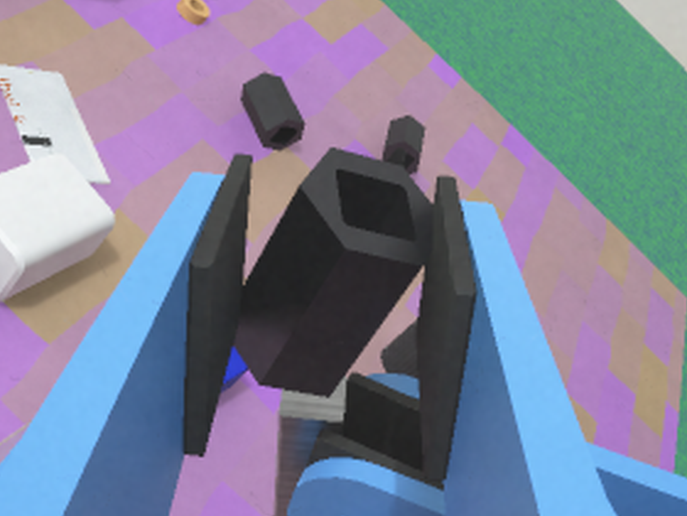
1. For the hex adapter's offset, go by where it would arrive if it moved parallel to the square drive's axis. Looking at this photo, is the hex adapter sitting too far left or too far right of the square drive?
It's sitting too far left.

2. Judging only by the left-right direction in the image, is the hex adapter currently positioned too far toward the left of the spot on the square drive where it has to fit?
Yes

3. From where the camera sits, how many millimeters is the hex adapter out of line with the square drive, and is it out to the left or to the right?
4.1 mm, to the left

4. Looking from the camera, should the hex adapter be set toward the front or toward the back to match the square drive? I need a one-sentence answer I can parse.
It should be set toward the back.

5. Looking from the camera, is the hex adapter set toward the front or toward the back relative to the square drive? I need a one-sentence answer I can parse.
It is set toward the front.

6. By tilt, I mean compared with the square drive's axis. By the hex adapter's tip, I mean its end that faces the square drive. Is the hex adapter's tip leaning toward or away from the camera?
It's leaning away from the camera.

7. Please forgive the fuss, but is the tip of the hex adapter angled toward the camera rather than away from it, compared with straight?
No

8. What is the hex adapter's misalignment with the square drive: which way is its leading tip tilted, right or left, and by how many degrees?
Left, 20 degrees

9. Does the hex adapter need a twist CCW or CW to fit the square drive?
It needs an 11° twist CW.

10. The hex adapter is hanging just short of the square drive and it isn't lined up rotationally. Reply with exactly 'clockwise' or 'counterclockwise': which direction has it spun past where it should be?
counterclockwise

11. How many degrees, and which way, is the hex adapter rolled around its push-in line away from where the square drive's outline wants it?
11° counterclockwise.
